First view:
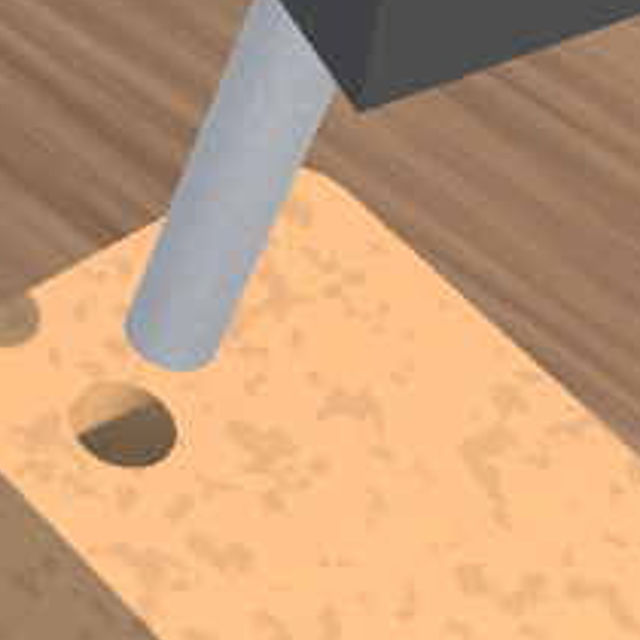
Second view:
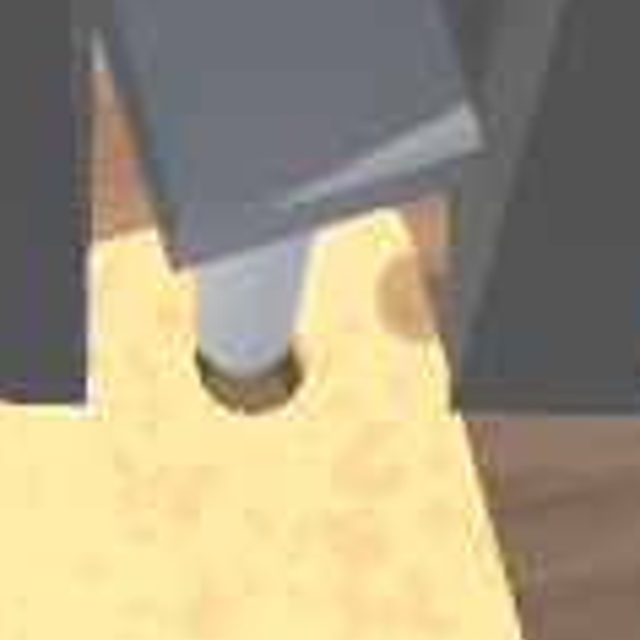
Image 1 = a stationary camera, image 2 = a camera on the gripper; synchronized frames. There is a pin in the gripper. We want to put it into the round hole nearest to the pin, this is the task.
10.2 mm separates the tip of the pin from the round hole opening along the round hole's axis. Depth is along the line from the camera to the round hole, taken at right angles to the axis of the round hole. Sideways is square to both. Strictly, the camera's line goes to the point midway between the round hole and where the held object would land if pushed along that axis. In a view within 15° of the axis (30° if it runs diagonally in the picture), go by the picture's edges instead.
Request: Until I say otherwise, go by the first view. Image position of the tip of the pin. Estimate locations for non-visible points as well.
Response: (171, 333)
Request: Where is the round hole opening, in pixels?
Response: (122, 424)
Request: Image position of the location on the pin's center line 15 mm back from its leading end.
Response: (242, 168)
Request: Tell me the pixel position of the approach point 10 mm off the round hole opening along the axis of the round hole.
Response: (165, 324)
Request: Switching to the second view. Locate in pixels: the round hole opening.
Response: (251, 358)
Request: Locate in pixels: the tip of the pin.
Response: (243, 323)
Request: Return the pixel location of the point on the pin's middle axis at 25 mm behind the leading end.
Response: (258, 214)
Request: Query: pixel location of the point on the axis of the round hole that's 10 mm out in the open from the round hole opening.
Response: (257, 324)
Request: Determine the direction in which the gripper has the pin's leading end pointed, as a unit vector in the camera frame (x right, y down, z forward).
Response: [-0.02, 0.03, 1.00]
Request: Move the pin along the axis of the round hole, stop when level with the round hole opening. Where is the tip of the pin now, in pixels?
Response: (238, 357)
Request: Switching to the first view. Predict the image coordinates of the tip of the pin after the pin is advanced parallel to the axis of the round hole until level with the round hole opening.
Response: (128, 434)
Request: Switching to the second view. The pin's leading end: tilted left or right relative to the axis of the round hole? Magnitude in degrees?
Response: 0°
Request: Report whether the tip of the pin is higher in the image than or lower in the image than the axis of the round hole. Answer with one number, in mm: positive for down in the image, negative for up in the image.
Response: 0.0
